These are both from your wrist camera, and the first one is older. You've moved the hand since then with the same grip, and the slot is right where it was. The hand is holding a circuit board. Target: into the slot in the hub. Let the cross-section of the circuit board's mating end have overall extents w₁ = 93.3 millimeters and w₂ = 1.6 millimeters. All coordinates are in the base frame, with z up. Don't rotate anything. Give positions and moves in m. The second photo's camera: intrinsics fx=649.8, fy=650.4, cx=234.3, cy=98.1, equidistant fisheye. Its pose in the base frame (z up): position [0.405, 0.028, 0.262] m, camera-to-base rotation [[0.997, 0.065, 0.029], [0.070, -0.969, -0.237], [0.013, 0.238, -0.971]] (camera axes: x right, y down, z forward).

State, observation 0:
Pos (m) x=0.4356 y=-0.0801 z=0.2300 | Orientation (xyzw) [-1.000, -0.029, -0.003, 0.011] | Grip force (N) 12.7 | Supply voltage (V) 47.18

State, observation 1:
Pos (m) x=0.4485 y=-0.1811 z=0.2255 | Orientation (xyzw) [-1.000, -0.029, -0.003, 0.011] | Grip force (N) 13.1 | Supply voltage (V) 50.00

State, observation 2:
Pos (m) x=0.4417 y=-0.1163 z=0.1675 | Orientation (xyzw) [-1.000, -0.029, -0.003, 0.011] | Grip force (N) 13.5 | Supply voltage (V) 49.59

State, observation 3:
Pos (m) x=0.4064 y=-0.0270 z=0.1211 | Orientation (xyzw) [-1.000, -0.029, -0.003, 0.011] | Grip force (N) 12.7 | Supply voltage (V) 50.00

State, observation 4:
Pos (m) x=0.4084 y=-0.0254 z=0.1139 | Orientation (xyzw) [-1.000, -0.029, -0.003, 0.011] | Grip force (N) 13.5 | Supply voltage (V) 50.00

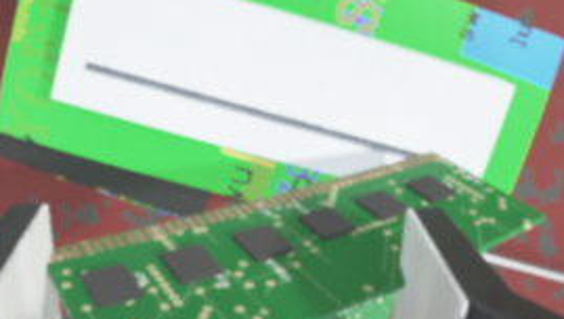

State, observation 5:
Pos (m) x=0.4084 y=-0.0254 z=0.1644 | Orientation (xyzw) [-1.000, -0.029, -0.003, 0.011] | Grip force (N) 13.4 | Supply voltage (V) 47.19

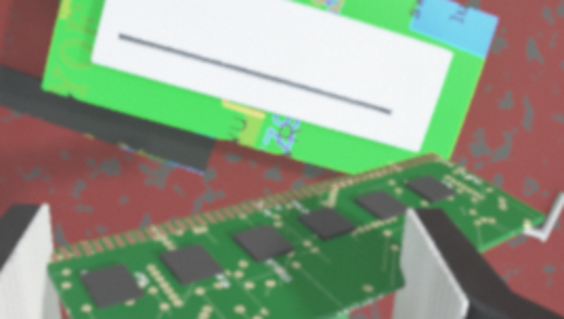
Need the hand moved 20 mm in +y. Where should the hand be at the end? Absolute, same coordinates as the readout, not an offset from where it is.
x=0.4084 y=-0.0054 z=0.1644
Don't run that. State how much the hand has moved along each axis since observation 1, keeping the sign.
x=-0.0401 y=0.1557 z=-0.0611
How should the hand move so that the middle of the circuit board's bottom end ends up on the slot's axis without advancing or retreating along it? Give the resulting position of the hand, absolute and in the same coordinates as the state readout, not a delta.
x=0.4095 y=-0.0180 z=0.1644
